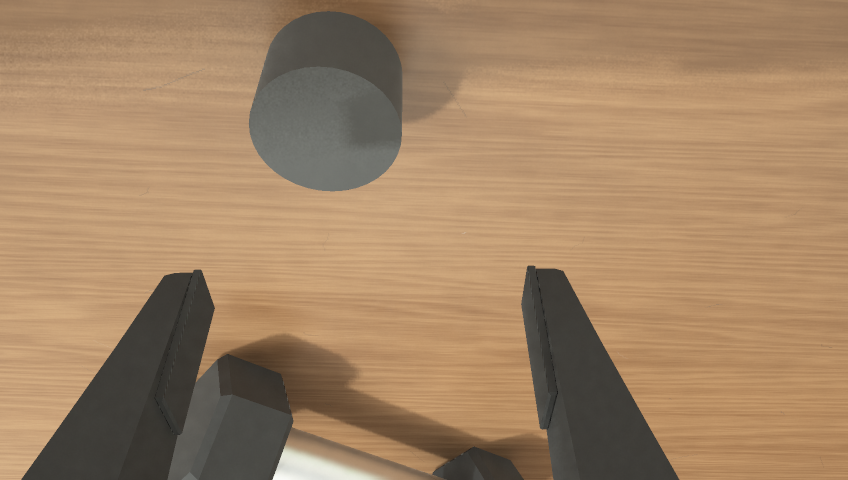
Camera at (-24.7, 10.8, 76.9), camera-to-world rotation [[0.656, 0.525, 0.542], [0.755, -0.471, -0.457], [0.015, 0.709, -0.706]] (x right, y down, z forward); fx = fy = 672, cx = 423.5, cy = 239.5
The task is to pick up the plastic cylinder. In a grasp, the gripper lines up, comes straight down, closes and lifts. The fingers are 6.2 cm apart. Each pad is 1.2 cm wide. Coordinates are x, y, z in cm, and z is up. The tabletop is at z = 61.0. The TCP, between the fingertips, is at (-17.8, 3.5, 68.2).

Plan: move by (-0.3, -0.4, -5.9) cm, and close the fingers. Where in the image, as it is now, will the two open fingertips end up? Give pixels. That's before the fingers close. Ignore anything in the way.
(238, 117) and (478, 115)

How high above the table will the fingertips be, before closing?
1.4 cm

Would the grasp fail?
No.

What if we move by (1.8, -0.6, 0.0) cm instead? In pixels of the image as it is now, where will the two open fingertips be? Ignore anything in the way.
(259, 342) and (546, 338)

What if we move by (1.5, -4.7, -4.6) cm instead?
(186, 263) and (400, 261)

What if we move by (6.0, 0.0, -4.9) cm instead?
(410, 261) and (619, 258)

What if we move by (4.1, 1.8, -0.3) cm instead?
(416, 332) and (696, 328)

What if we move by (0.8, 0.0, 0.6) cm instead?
(234, 331) and (549, 327)
